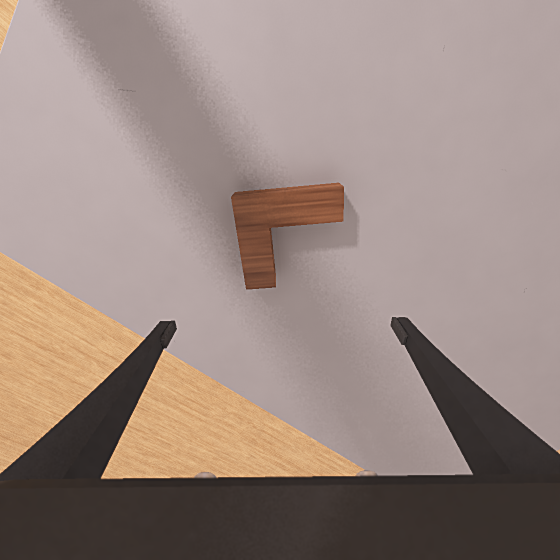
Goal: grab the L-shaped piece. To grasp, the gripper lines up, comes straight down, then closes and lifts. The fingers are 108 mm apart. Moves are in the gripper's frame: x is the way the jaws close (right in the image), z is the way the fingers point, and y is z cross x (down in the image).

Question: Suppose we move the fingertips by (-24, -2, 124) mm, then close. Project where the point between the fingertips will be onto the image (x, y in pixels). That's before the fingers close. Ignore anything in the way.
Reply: (254, 239)

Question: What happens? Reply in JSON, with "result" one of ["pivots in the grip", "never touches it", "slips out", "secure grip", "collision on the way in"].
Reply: {"result": "secure grip"}
